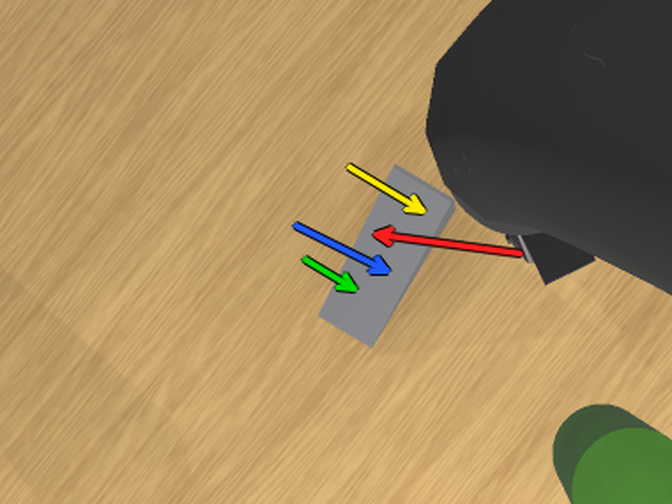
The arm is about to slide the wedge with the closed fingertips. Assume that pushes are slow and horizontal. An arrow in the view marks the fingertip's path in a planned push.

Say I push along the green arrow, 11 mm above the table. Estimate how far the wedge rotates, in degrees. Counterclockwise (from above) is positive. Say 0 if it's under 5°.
26
